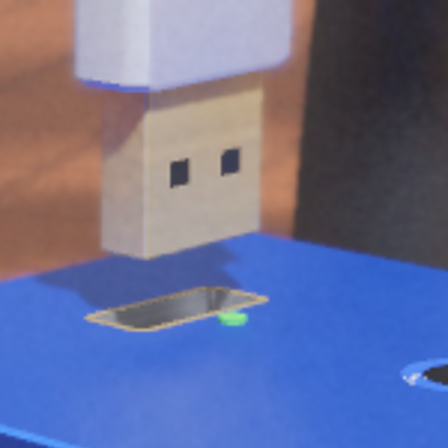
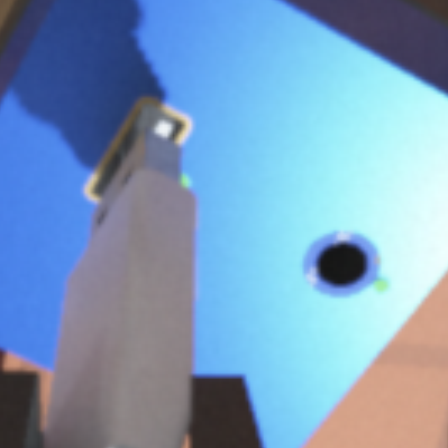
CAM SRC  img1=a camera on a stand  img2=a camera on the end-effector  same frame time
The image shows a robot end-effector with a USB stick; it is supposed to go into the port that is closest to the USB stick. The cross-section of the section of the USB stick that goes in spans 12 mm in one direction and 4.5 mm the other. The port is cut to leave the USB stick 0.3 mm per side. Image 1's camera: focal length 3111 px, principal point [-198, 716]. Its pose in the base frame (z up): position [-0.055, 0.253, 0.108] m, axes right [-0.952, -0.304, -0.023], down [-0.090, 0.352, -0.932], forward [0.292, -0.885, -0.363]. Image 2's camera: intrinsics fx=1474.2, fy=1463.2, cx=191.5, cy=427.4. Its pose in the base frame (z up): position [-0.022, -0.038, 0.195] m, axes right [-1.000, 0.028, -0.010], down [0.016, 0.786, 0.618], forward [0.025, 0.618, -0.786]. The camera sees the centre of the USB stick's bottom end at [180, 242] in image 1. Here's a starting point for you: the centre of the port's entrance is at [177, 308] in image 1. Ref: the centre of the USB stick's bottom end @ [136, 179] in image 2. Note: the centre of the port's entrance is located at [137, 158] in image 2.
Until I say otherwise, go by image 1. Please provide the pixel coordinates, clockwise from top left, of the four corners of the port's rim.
[90, 318], [210, 288], [262, 299], [142, 330]

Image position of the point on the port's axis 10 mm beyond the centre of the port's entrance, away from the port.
[180, 170]

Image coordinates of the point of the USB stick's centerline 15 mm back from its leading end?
[183, 30]

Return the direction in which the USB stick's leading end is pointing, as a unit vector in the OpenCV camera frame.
[0.03, 0.93, 0.37]

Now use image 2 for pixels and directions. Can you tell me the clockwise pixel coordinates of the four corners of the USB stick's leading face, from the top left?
[146, 125], [184, 145], [128, 231], [90, 213]

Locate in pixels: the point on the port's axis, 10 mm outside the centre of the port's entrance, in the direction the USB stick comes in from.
[133, 204]

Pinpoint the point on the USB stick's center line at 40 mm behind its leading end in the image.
[115, 415]

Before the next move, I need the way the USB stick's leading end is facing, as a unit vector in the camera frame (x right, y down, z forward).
[0.02, -0.63, 0.78]

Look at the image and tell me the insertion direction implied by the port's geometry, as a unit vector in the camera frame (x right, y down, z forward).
[0.01, -0.62, 0.79]

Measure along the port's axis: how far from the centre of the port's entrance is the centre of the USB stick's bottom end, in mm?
5 mm

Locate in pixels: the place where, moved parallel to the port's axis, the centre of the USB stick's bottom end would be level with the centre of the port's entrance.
[138, 158]

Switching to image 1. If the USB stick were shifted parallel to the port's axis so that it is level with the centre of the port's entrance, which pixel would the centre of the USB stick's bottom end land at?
[179, 308]

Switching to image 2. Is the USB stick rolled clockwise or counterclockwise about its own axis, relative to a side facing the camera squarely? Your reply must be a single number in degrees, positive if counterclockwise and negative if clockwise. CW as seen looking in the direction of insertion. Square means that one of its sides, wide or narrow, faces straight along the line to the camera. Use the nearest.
-24

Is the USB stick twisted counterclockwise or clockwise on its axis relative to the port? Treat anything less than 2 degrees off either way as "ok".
ok

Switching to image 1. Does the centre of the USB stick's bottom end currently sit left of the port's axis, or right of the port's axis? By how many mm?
0 mm

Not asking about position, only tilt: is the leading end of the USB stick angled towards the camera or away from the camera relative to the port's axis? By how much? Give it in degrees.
0 degrees
